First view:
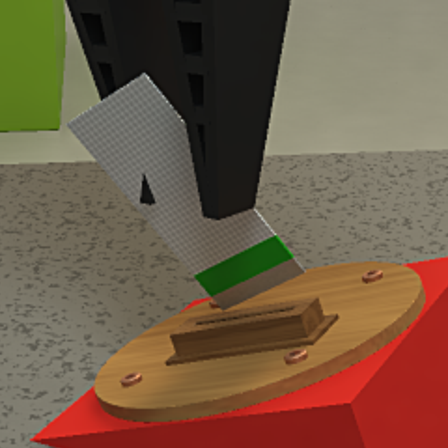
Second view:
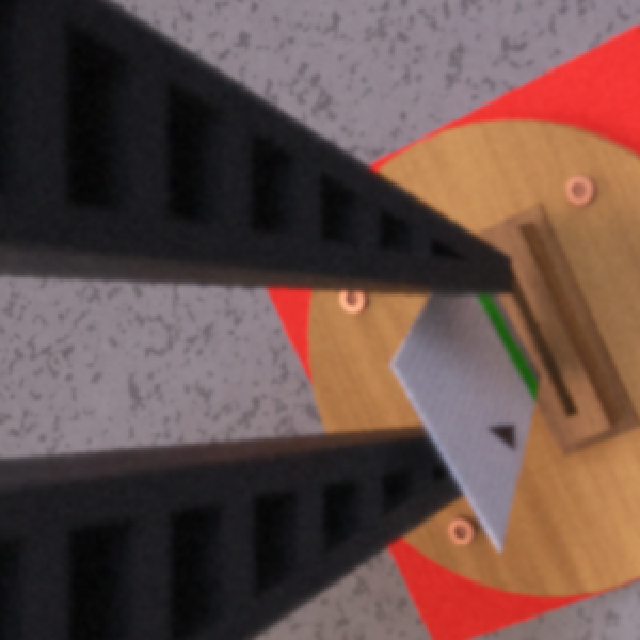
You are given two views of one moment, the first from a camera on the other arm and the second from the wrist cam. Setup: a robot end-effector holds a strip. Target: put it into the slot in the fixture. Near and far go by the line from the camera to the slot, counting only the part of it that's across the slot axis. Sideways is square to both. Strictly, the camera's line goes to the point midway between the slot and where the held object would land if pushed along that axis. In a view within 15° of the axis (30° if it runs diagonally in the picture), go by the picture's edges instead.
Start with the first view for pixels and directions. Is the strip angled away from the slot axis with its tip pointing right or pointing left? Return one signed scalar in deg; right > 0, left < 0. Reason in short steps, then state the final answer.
Tip at (263, 291)
50 mm back along its center line: (107, 102)
If it were straight, that would be at (183, 56)
The difference has a component of 87.1 px left
At about 5.16 px/mm, that's 87.1 / 5.16 = 16.9 mm
Its tail end leans asin(16.9 / 50) = 20° that way, so its tip points right
Final answer: 20

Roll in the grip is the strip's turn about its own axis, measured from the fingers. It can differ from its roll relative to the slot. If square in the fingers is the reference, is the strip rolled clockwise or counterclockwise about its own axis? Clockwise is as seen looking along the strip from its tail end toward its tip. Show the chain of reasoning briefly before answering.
Across its tip, its midline runs from (224, 309) to (304, 272)
Square in the fingers, that would run from (235, 294) to (293, 287)
So it's rolled about 24° counterclockwise
Final answer: counterclockwise

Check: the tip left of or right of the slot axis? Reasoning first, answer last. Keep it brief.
Tip at (263, 291), slot at (242, 316)
Gap along the axis ≈ 4.2 mm
Pushed straight in, it lands at (269, 310)
Its miss has a component of 27.9 px right
Scale that way ≈ 4.87 px/mm
Offset = 27.9 / 4.87 = 5.7 mm
Final answer: right

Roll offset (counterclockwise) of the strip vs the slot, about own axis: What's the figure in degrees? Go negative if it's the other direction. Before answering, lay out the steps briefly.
Across its tip, its midline runs from (224, 309) to (304, 272)
Matched to the slot, that would run from (224, 310) to (304, 271)
So it's rolled about 2° clockwise
Final answer: -2

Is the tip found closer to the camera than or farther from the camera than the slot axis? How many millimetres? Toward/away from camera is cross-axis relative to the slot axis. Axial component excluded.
closer, 2.5 mm

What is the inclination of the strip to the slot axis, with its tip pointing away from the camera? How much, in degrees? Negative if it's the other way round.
4

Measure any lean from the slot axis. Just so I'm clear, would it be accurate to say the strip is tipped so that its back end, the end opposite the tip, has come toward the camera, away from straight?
Yes
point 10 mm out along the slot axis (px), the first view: (227, 271)
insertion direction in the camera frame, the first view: [0.32, 0.91, 0.27]
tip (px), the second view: (502, 307)
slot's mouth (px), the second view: (538, 339)
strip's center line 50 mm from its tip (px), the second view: (448, 456)
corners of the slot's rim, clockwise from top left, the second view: (498, 264), (507, 260), (577, 413), (568, 417)
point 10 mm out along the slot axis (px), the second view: (508, 354)
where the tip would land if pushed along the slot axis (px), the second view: (514, 302)
